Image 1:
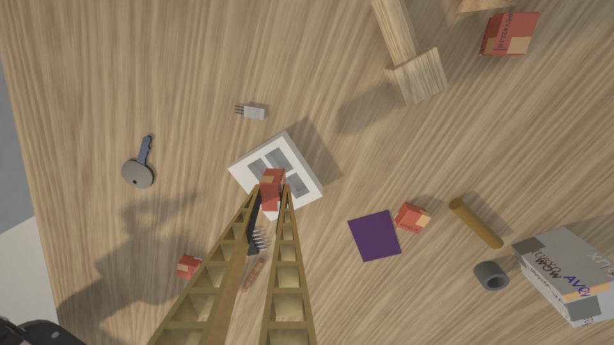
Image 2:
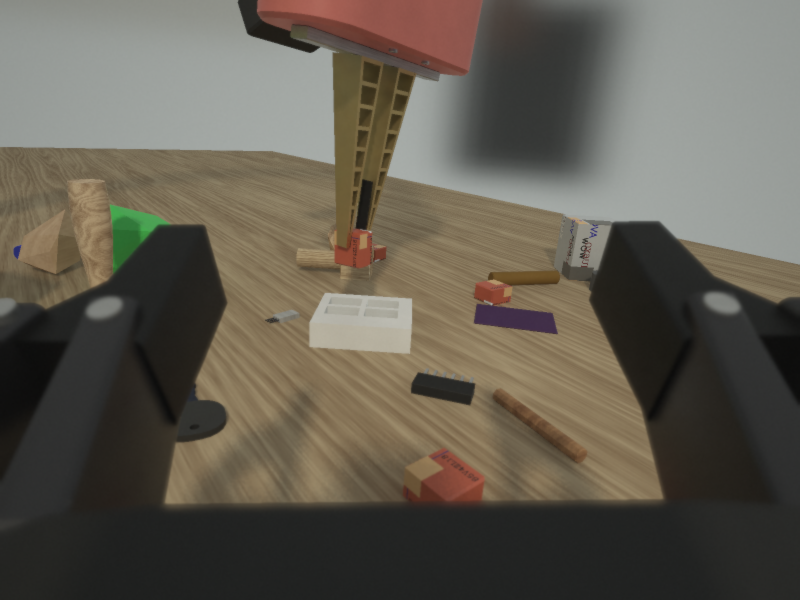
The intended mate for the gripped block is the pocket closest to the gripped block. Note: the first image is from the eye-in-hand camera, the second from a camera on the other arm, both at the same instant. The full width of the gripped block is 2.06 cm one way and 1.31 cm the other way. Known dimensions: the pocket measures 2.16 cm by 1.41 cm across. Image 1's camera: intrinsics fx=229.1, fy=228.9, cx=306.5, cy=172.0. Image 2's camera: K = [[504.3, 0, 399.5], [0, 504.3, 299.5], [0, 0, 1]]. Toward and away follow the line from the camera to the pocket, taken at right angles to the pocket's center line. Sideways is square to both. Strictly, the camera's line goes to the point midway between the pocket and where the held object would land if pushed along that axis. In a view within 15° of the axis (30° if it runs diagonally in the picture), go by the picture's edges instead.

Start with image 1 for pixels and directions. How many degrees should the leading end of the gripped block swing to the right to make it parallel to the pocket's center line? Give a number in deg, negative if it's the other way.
0
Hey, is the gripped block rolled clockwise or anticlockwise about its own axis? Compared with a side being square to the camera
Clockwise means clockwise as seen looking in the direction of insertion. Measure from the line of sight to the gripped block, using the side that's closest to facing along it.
anticlockwise
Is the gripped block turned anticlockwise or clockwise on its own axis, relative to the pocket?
clockwise
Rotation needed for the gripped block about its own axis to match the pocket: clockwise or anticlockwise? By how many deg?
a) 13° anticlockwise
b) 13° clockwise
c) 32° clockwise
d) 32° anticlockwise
d
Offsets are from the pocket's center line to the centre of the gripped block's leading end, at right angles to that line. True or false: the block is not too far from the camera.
False
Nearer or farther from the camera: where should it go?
nearer
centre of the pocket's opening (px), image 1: (279, 162)
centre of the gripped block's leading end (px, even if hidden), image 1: (276, 181)
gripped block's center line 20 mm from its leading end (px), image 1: (271, 195)
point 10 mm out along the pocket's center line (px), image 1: (277, 167)
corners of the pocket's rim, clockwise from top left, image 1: (264, 155), (278, 146), (293, 168), (279, 176)
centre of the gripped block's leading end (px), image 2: (353, 264)
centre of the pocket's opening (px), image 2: (345, 301)
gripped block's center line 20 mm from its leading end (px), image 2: (353, 234)
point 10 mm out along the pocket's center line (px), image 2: (346, 287)
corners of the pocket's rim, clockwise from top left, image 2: (331, 296), (362, 298), (360, 306), (328, 303)
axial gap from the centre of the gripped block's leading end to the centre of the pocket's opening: 26.1 mm
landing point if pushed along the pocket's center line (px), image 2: (351, 301)
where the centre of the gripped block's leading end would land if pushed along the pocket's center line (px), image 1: (282, 165)
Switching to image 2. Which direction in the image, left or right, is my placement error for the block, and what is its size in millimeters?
Right, 4.1 mm
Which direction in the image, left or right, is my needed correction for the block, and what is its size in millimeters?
Left, 4.1 mm
